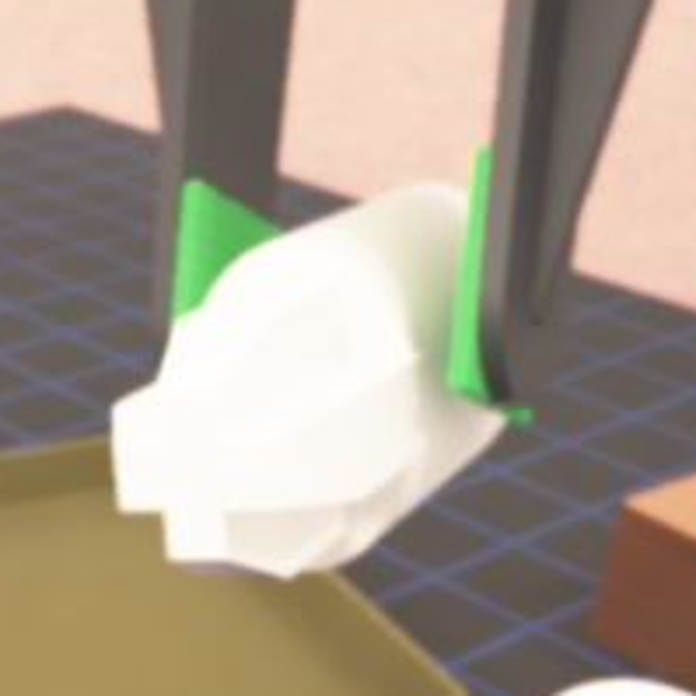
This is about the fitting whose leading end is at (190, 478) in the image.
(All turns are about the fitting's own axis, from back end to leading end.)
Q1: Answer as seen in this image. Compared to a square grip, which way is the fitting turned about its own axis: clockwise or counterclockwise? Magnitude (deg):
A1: 0°

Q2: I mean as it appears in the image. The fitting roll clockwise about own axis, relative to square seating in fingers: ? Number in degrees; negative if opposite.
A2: 0
